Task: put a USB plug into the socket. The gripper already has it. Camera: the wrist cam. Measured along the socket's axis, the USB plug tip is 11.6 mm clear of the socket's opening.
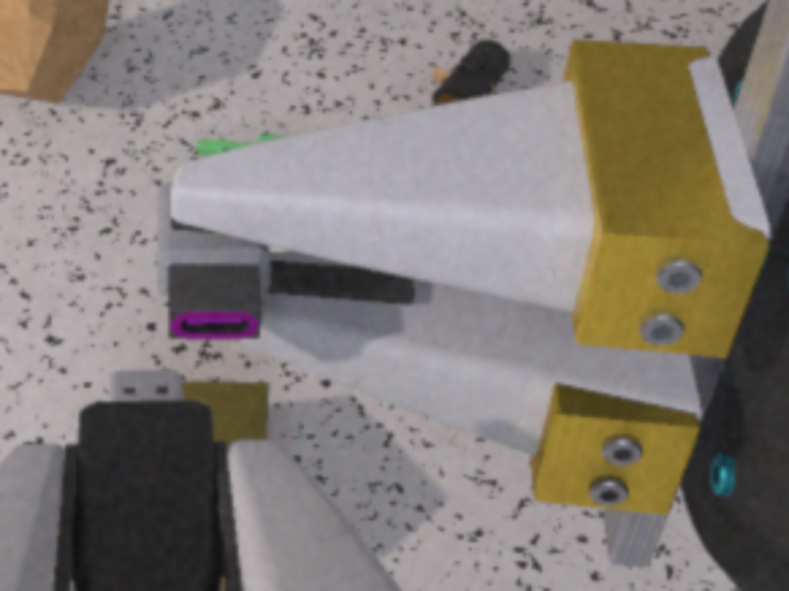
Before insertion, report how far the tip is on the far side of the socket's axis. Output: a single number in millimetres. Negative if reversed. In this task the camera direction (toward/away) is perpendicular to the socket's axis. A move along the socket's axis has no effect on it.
-3.6

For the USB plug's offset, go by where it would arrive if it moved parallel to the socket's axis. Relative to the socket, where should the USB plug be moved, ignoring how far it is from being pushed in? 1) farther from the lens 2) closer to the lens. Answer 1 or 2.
1

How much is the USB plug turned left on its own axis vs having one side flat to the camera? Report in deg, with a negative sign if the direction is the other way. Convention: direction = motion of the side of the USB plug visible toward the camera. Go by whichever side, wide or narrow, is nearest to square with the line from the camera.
1

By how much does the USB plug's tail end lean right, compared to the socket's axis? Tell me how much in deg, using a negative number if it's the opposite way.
2

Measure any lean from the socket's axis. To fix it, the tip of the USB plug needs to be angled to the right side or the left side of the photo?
It needs to be angled to the right side.
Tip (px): (145, 376)
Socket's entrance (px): (214, 325)
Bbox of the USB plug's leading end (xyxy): [109, 368, 181, 383]
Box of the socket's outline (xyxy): [180, 317, 248, 333]
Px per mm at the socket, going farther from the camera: 5.7
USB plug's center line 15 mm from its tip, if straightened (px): (142, 482)
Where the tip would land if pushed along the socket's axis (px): (147, 304)
